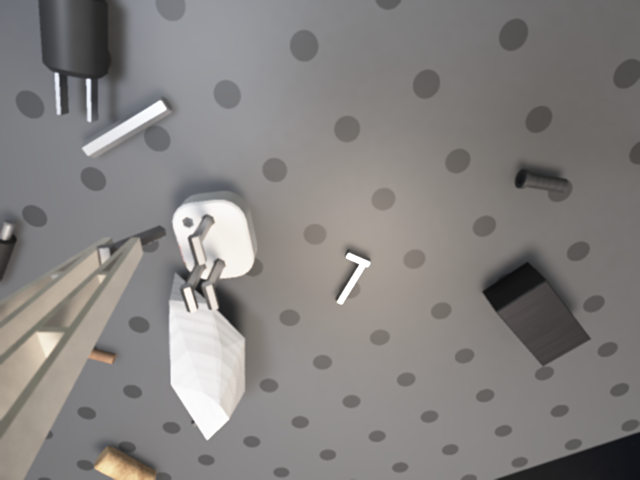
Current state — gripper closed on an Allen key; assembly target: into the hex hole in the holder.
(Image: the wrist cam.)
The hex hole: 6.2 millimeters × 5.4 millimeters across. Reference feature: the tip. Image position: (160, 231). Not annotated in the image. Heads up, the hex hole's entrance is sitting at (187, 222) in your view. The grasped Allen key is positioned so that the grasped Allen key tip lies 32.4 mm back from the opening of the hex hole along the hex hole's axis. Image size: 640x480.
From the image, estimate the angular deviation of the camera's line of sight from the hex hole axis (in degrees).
29 degrees
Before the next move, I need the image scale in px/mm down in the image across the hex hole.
1.9
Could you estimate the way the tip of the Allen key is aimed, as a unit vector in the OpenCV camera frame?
[0.22, -0.27, 0.94]
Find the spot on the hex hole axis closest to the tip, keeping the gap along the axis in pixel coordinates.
(165, 253)
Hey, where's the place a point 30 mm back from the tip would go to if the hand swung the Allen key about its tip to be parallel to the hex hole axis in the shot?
(129, 269)
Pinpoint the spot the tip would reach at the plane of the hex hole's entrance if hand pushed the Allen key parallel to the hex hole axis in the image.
(184, 203)
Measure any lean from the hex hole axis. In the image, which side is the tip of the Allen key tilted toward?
Right
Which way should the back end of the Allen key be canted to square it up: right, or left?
It should be canted right.
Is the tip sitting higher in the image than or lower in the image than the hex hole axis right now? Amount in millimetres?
Higher, 10.2 mm
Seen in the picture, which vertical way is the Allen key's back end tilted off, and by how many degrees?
Up, 10°
